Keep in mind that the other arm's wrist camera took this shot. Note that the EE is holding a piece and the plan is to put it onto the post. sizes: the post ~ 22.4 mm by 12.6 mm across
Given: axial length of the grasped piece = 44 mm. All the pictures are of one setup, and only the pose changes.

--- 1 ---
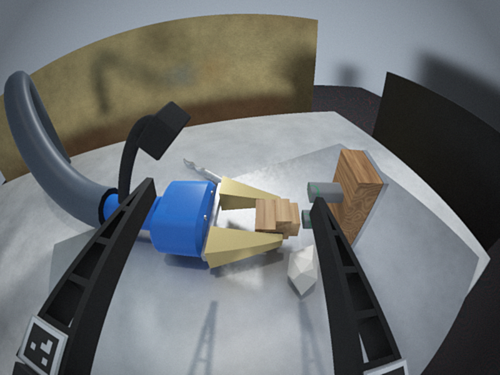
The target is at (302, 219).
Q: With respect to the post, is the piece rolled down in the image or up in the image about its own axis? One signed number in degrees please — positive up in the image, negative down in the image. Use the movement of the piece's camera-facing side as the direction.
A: 0
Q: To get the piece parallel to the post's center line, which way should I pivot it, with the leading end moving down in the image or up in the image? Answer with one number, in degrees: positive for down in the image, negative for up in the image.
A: 0
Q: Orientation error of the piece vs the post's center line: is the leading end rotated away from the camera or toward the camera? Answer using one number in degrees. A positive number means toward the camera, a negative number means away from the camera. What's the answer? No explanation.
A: 0

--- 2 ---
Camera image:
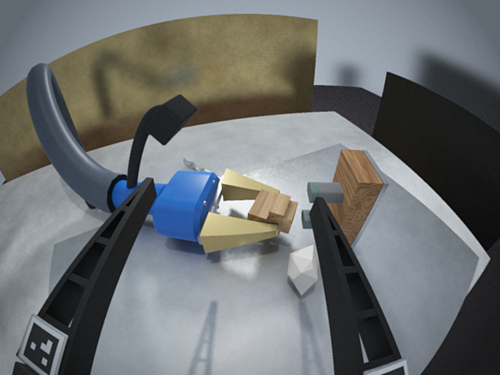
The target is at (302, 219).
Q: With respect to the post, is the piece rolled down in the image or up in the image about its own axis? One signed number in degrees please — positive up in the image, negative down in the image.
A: +2
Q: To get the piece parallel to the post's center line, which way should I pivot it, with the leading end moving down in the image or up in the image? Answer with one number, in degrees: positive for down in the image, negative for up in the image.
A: -16
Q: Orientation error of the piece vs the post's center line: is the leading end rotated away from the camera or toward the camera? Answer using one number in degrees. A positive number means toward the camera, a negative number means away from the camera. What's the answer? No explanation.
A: +10

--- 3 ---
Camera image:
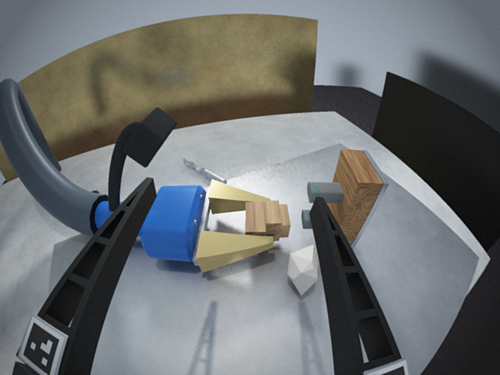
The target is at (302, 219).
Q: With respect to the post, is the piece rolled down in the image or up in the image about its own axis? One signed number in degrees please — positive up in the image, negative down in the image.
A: 0
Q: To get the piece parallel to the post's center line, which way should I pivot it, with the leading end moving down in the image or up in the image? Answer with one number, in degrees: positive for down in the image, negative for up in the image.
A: +2
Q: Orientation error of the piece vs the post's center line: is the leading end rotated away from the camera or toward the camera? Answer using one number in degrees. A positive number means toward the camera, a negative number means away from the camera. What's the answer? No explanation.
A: -2

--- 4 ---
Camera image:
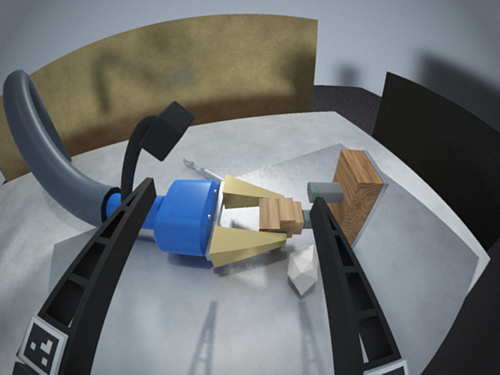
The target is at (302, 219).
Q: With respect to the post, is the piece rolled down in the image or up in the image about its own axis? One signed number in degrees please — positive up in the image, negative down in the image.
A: -1
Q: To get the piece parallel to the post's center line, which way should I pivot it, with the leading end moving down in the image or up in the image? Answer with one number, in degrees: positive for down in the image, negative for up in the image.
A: +1
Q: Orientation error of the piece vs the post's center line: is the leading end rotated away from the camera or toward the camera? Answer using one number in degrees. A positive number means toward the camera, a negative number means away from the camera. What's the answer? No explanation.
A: -1

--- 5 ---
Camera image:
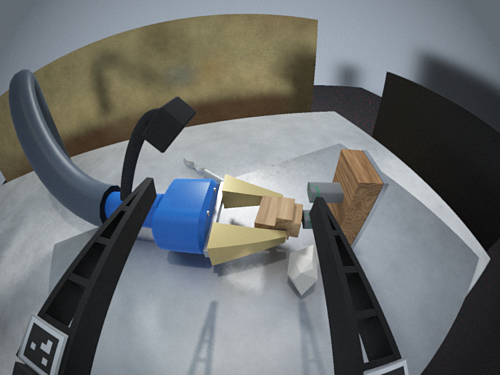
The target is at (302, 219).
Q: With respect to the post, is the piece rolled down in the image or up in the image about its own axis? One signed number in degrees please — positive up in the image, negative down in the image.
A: +3
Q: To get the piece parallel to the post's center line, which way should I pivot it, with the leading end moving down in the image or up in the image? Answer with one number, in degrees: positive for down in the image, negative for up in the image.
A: -9
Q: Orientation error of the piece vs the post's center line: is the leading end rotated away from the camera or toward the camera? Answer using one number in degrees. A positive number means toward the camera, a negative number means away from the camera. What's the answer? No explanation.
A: +8

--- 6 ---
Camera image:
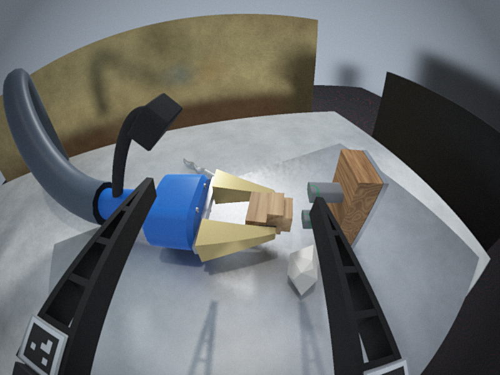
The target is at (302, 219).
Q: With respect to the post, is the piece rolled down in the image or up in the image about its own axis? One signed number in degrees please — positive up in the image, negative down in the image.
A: 0
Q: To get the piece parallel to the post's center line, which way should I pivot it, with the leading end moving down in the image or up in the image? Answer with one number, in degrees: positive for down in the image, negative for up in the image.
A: -5
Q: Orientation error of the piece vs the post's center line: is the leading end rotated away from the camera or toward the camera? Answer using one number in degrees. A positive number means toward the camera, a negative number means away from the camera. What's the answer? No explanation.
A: +4

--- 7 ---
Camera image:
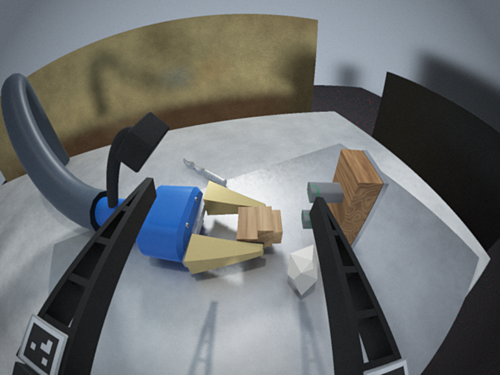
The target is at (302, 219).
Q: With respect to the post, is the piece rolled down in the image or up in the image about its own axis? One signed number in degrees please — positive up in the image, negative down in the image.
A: -2
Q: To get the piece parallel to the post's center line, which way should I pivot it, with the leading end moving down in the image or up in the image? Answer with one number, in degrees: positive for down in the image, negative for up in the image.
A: +2
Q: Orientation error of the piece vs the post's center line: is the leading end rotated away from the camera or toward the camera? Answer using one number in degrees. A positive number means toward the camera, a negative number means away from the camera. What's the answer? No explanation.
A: -1

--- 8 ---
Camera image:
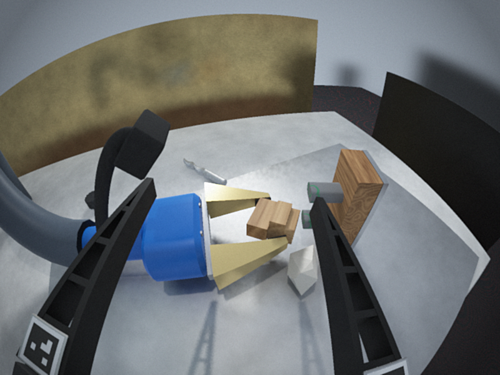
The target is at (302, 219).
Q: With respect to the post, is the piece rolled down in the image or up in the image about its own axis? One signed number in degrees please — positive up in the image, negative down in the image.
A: +4
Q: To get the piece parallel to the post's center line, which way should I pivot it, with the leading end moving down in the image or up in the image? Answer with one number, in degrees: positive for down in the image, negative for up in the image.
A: -14
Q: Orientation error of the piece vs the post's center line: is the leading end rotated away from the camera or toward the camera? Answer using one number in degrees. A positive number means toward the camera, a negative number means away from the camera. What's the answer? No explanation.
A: +11
